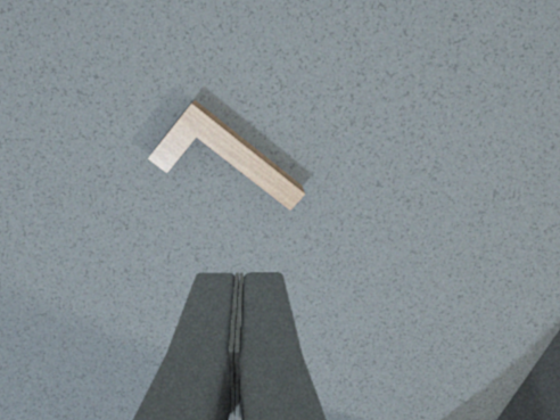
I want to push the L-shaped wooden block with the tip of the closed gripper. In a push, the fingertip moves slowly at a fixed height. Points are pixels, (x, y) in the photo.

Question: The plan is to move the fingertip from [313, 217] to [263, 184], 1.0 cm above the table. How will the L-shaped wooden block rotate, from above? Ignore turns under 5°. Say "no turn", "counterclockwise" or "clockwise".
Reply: no turn
